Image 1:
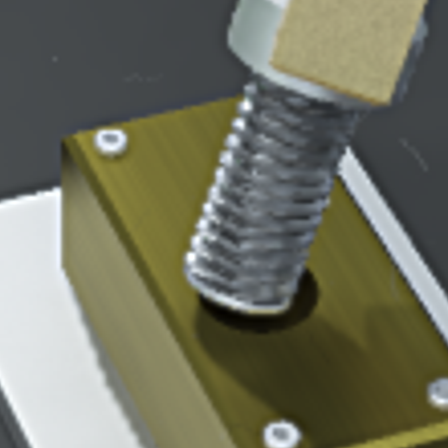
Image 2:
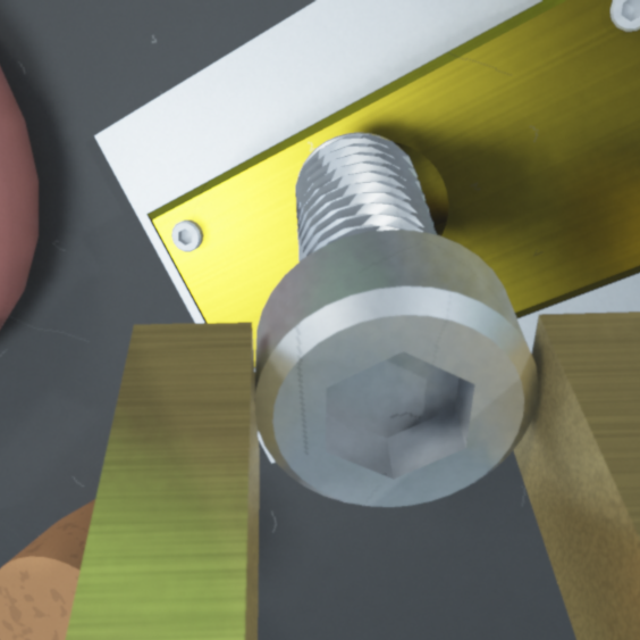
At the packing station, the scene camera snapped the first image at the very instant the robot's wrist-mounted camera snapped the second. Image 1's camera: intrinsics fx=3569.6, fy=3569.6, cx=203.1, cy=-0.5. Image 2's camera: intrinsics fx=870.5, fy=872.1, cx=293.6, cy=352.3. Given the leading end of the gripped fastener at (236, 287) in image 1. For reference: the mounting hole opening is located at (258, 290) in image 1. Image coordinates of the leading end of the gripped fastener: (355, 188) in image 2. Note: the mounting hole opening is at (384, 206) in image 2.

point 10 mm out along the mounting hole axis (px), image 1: (261, 236)
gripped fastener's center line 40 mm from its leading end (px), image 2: (391, 382)
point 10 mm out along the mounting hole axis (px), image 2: (365, 224)
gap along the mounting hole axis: 3.1 mm
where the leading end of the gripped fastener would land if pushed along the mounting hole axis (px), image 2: (361, 183)
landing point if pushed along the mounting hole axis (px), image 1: (235, 304)

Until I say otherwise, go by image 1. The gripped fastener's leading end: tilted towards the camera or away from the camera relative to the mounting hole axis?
towards

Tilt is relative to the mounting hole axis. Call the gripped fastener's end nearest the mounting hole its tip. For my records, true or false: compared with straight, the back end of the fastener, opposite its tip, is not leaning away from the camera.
False

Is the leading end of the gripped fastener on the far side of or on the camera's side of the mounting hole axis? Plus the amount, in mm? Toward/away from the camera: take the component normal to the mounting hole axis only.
camera's side, 2.9 mm

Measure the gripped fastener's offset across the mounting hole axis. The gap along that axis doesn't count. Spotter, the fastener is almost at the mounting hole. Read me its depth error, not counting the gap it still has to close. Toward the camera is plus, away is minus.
+2.9 mm

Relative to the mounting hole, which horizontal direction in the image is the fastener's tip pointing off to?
Left

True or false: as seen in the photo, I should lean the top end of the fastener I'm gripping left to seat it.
True

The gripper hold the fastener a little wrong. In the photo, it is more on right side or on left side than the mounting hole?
Left side

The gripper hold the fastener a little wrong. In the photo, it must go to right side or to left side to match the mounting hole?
Right side

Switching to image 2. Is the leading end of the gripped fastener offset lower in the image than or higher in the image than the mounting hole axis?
higher
